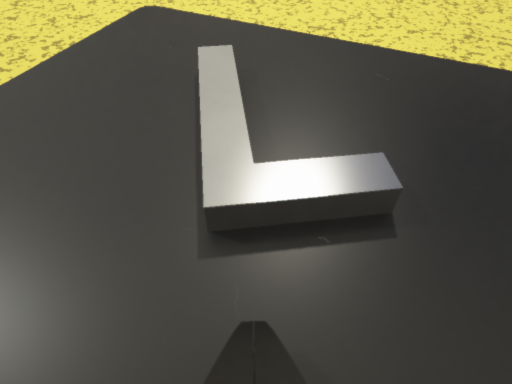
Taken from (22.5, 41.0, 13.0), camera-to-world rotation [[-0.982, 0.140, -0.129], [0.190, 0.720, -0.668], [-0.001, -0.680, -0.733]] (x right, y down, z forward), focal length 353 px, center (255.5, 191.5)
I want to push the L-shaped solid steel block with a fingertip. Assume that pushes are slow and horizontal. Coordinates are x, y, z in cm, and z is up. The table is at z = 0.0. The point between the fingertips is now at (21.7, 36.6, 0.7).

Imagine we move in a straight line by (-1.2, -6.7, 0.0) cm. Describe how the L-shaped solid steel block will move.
It slides along with almost no turn.

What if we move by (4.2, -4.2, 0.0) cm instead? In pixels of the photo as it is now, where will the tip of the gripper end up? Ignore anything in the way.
(134, 256)

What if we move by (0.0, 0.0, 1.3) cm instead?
(253, 324)
